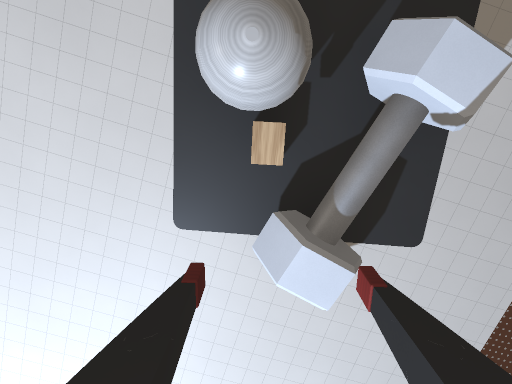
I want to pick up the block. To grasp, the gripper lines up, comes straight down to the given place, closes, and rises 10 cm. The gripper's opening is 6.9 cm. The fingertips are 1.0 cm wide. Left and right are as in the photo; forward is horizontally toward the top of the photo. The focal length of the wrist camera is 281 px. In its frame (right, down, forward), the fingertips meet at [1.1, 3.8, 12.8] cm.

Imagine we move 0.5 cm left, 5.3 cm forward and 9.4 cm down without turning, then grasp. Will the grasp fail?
No

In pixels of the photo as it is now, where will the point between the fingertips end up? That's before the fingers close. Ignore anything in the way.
[266, 142]

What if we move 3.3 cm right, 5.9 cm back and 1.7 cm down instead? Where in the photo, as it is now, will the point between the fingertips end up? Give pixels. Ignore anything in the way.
[334, 354]
